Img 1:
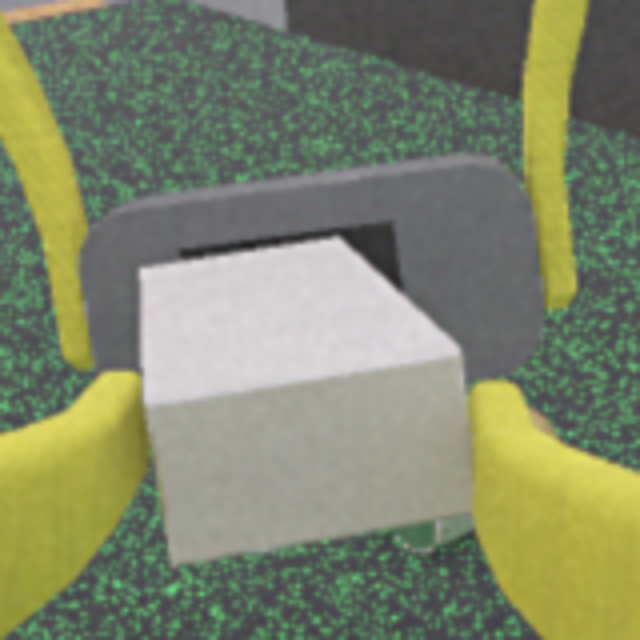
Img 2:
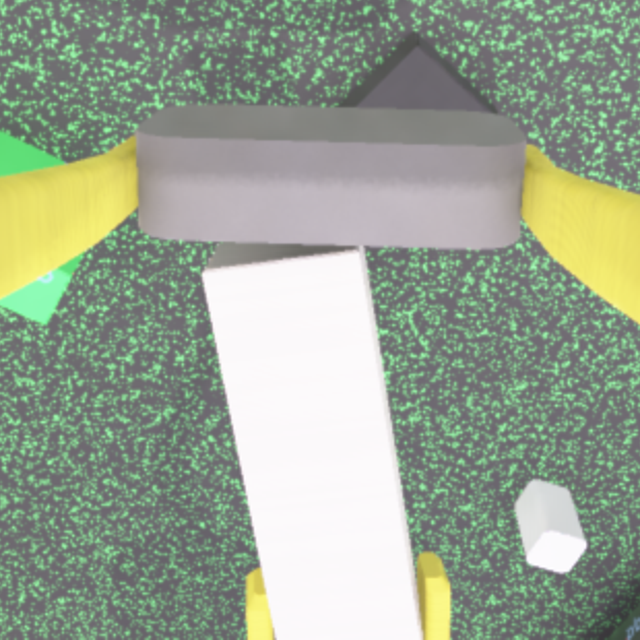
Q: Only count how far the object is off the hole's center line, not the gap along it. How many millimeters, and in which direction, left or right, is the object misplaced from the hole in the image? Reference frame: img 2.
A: 6 mm, left
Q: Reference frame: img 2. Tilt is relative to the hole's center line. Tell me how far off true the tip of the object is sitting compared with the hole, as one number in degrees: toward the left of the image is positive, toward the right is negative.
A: 10°
